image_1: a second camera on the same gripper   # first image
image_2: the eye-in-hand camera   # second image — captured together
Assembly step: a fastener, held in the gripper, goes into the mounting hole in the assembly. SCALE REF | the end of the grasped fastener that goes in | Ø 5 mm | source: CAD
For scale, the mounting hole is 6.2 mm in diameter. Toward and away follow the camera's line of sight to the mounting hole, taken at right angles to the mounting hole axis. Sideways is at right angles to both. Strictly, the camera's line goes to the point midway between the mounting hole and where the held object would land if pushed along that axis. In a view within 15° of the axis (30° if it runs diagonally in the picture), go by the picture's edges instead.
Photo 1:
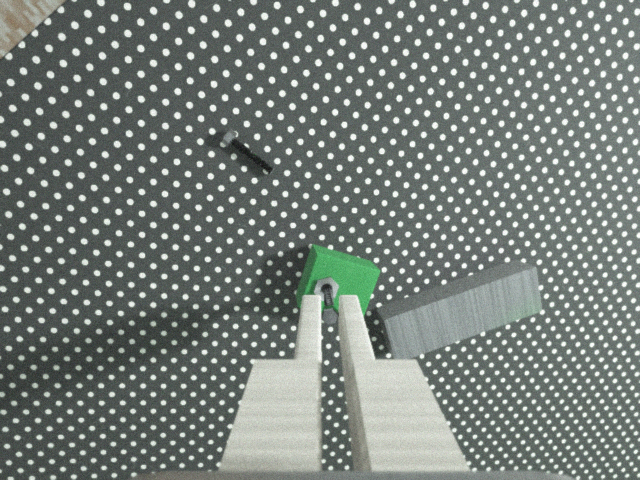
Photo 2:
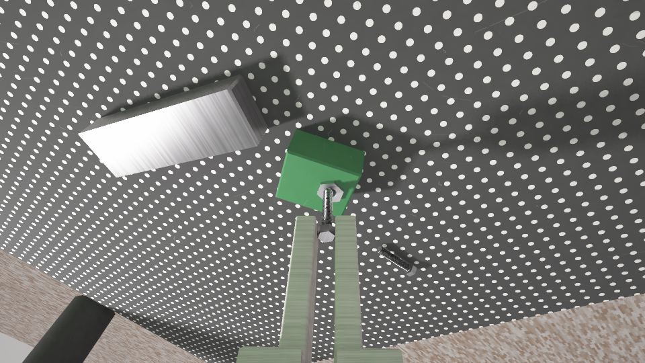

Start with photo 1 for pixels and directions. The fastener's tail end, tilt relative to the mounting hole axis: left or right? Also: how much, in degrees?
Left, 7 degrees

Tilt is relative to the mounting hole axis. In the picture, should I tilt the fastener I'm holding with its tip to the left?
Yes

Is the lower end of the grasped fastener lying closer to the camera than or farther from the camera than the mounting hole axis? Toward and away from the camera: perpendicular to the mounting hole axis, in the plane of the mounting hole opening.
Farther
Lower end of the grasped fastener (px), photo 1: (328, 292)
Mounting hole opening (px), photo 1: (326, 289)
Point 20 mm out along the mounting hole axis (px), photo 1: (332, 303)
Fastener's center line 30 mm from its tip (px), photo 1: (329, 316)
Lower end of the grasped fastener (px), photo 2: (328, 191)
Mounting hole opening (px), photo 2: (330, 193)
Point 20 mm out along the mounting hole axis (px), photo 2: (323, 221)
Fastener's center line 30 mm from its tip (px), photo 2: (326, 235)
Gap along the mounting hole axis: 0 mm
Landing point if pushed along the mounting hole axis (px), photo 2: (328, 190)
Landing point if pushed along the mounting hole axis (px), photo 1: (328, 292)

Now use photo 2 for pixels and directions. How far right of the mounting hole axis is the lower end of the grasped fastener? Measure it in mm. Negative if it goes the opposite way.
-1
